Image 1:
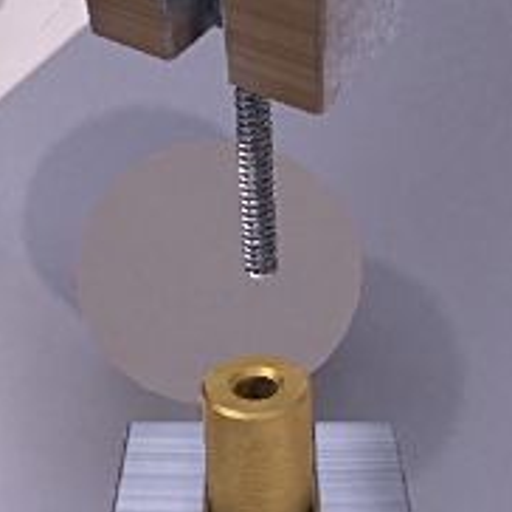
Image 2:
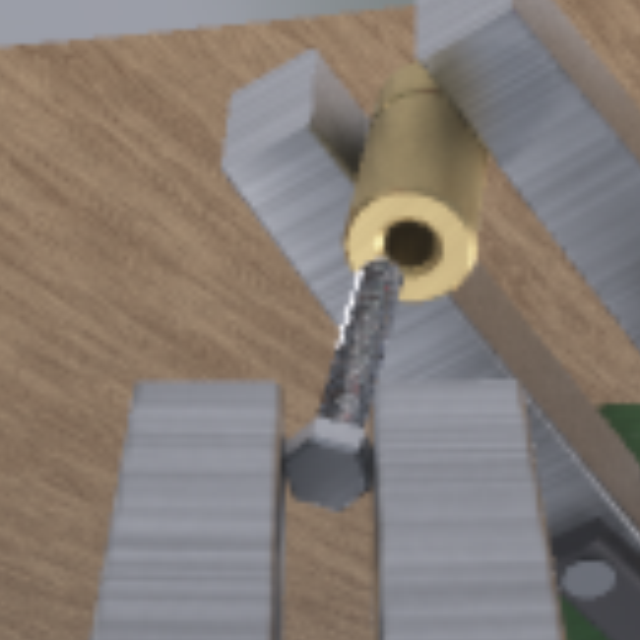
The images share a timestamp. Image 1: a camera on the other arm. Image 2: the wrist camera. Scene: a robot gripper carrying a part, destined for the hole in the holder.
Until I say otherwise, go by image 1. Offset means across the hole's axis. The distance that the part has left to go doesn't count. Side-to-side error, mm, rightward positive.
1 mm

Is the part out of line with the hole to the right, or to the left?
right

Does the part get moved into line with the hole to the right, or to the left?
left

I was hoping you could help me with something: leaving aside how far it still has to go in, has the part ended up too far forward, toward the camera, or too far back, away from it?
back

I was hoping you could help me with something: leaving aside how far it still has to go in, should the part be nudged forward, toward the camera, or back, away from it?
forward
